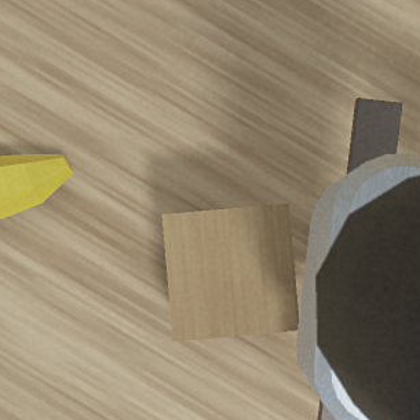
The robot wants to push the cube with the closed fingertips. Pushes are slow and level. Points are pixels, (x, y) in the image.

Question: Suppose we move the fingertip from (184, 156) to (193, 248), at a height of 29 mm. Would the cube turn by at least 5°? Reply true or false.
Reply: true
